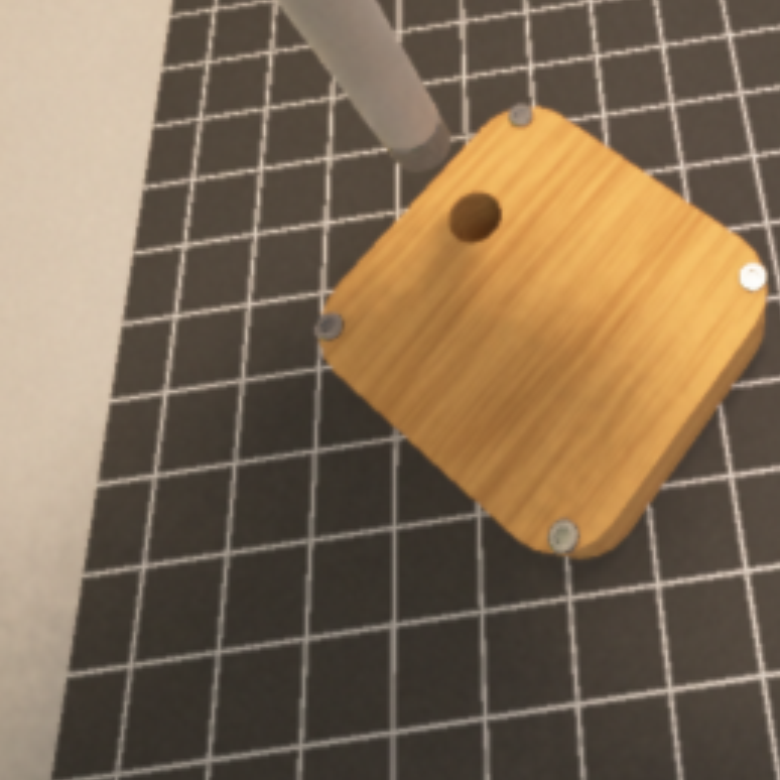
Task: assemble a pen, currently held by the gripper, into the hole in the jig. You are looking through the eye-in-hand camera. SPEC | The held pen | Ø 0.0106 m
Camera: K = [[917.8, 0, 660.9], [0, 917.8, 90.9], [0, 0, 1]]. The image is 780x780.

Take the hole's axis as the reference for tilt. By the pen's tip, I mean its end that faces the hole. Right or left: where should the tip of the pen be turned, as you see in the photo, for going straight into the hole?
right
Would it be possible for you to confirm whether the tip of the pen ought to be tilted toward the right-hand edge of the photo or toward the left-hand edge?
It ought to be tilted toward the right-hand edge.
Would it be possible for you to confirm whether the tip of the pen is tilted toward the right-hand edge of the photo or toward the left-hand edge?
It is tilted toward the left-hand edge.
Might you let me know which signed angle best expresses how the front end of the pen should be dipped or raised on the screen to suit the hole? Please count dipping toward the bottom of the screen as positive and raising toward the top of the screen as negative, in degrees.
+2°
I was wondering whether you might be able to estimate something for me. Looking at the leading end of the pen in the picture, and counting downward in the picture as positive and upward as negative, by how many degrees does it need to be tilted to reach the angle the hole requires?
+2°
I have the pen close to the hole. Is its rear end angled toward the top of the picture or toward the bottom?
Bottom
